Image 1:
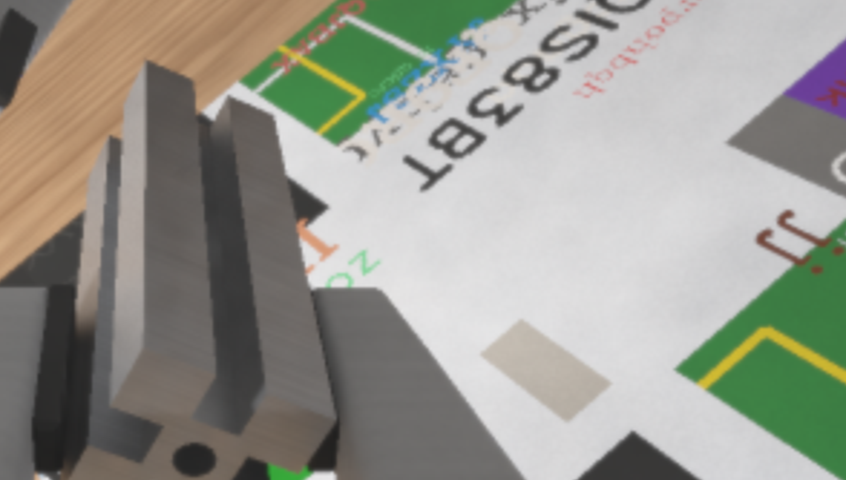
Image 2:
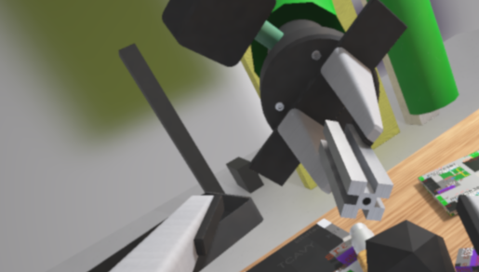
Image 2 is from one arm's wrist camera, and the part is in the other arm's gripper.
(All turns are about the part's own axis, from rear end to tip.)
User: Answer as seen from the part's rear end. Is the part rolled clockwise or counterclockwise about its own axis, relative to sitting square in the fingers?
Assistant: Clockwise
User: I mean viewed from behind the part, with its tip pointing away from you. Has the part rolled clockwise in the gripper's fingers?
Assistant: Yes
